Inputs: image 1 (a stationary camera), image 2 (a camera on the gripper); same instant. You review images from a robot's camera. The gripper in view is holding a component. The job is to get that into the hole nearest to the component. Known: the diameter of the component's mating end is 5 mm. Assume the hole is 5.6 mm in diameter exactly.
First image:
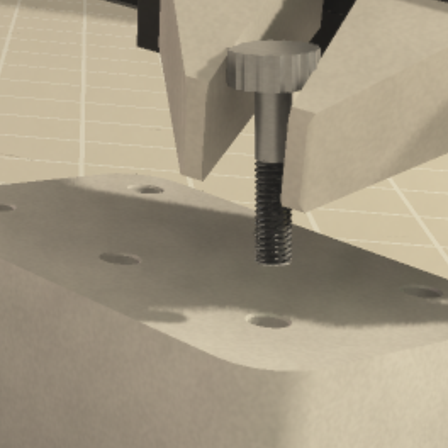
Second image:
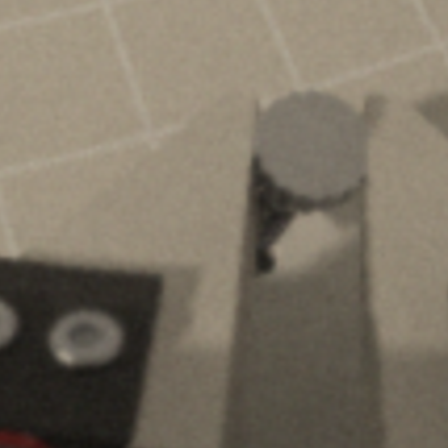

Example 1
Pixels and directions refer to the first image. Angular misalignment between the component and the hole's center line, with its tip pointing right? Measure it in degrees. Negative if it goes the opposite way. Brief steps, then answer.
Tip at (273, 261)
20 mm back along its center line: (273, 113)
If it were straight, that would be at (290, 113)
The difference has a component of 16.4 px left
At about 7.76 px/mm, that's 16.4 / 7.76 = 2.1 mm
Its upper end leans asin(2.1 / 20) = 6° that way, so its tip points right
So: 6
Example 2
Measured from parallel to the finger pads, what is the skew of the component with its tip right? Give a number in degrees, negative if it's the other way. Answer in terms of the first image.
12
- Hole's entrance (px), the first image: (268, 320)
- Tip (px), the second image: (261, 230)
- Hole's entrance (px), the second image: (255, 256)
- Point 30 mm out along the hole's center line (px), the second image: (279, 187)
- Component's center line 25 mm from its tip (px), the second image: (307, 156)
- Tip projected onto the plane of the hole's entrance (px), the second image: (255, 247)
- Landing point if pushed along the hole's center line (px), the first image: (266, 322)
